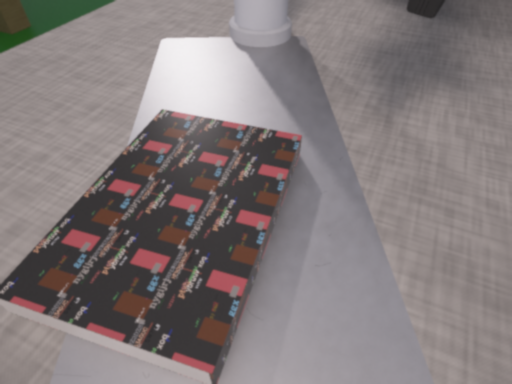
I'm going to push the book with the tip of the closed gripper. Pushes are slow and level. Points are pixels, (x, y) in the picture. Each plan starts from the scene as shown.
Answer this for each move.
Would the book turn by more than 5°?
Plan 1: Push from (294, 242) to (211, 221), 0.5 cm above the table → No.
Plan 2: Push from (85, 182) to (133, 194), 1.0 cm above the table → No.
